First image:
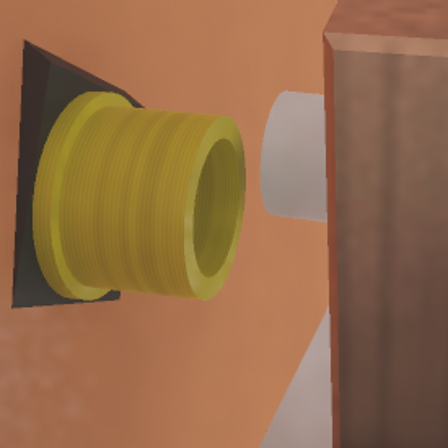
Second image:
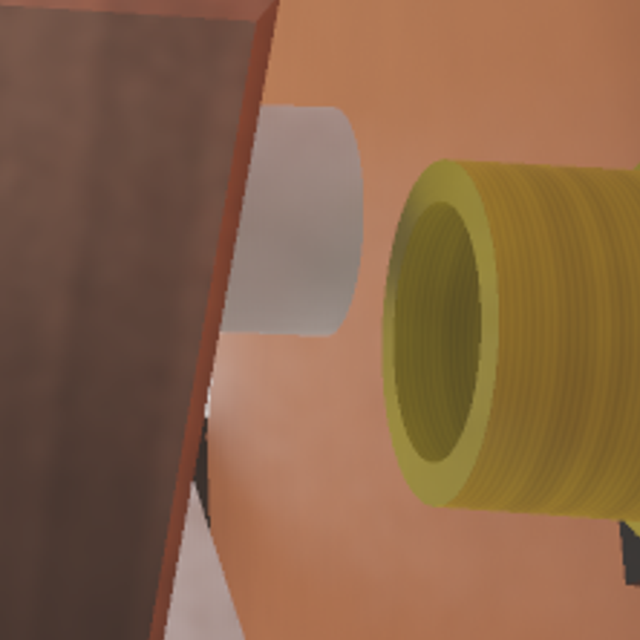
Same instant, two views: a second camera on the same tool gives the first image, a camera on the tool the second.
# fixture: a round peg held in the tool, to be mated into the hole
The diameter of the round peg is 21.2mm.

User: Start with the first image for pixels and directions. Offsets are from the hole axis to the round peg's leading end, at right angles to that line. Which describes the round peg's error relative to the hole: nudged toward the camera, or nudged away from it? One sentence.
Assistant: It's nudged away from the camera.
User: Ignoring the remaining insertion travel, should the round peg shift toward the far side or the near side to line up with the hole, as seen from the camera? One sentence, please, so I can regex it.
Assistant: It should shift toward the near side.
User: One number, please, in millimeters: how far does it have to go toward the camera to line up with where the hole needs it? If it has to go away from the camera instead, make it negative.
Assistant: +14.0 mm
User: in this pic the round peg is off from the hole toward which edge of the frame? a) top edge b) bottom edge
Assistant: a
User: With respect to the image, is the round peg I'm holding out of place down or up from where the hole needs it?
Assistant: up
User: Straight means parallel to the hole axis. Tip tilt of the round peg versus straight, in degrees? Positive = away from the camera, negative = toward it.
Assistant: +2°
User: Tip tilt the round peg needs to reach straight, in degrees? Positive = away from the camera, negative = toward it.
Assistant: -2°
